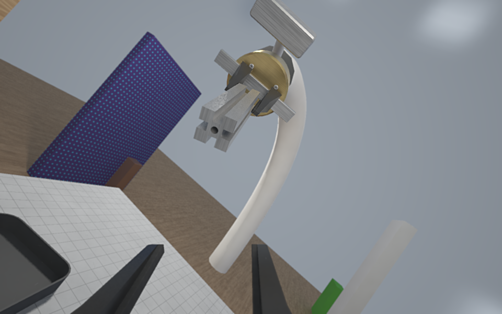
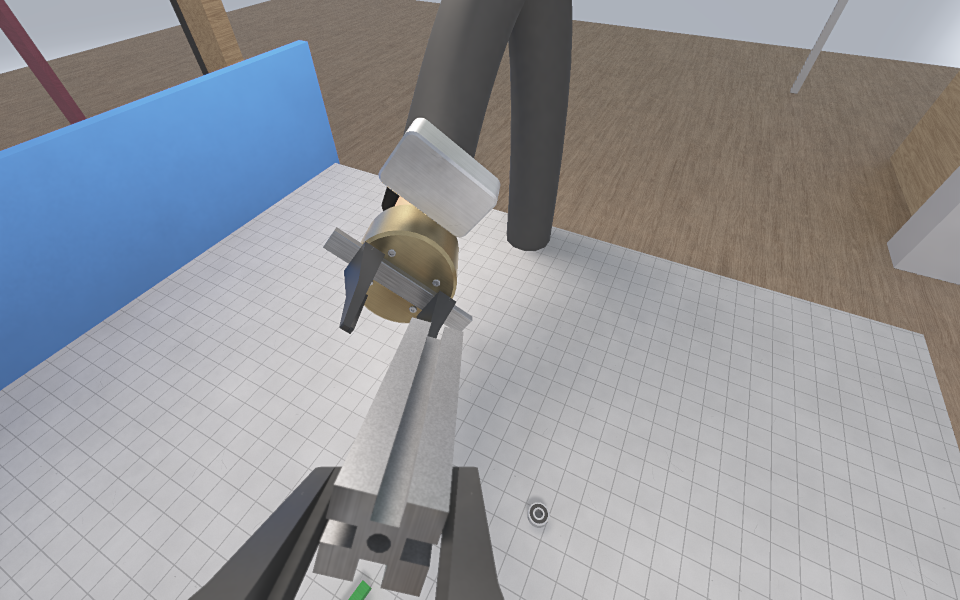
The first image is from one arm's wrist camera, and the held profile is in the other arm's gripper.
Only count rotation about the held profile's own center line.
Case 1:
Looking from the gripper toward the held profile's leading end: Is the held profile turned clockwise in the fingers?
Yes
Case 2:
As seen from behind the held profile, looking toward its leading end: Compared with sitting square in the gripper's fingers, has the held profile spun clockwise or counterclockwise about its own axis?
Clockwise
